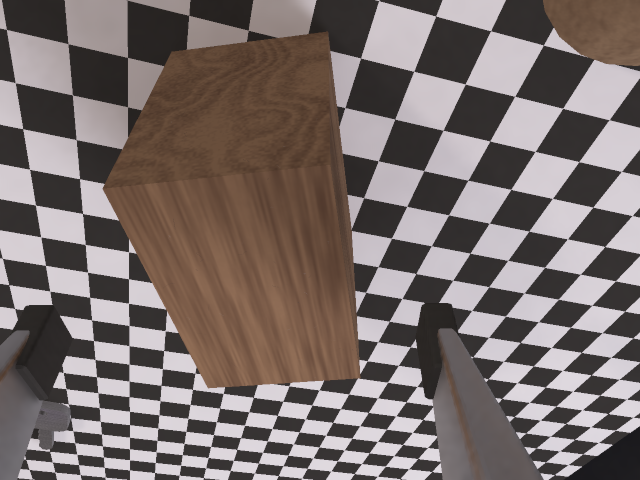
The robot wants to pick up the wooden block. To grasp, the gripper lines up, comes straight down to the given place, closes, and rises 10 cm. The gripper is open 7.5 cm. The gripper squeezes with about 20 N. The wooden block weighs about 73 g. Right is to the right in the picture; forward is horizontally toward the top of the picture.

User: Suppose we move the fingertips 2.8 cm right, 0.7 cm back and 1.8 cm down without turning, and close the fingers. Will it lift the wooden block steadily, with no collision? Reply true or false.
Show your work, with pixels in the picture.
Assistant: Open fingertips: [212, 282] and [518, 280]
Their height above the table: 3.4 cm
Way in: a finger hits the wooden block at [200, 358].
Answer: false
